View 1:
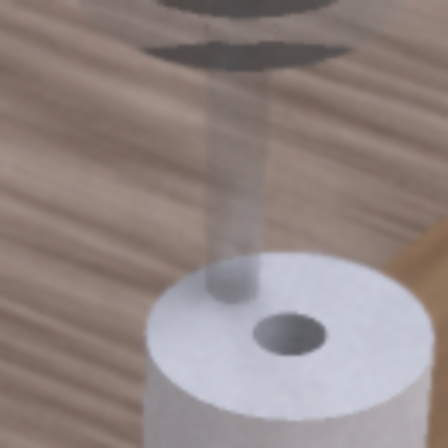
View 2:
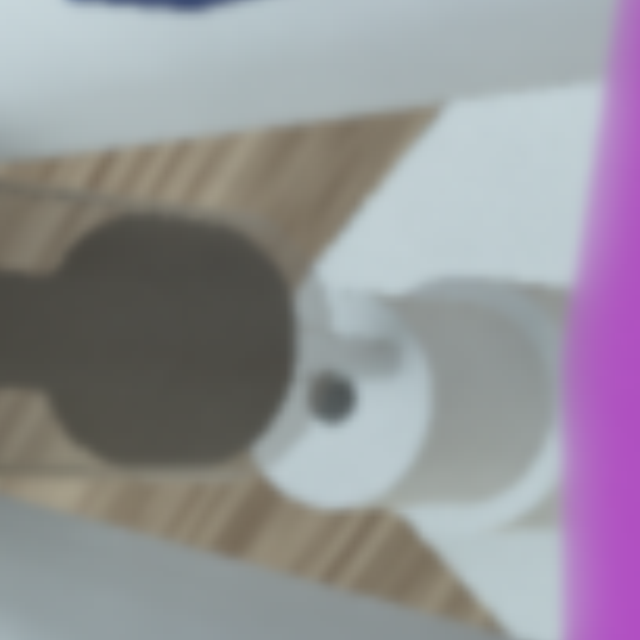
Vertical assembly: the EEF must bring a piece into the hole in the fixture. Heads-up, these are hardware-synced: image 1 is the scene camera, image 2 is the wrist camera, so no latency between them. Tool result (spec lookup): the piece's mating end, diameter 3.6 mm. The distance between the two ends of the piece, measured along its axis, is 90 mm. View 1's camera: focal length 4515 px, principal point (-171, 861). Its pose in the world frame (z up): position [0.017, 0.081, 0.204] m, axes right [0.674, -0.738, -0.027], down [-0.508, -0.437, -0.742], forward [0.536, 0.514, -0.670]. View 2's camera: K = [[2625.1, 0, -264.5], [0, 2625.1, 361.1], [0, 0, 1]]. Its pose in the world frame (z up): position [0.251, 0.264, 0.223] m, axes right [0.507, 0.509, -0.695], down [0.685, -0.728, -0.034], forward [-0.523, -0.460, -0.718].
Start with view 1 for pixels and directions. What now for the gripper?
Move the piece 3 mm right and 4 mm toward the camera. Then guide it straight in.
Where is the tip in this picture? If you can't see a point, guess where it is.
(233, 288)
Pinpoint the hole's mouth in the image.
(289, 334)
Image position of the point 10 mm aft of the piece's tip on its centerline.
(238, 134)
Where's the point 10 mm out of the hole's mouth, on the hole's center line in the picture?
(297, 176)
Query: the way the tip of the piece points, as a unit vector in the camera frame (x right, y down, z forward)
[0.04, 0.72, 0.69]
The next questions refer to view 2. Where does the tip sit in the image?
(384, 360)
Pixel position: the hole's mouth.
(331, 398)
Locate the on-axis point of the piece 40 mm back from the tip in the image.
(13, 329)
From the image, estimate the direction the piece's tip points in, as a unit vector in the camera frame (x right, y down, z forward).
[0.71, 0.04, 0.70]
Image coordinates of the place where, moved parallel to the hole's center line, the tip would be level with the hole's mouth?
(385, 360)
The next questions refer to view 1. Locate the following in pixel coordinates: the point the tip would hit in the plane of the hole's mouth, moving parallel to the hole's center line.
(233, 291)
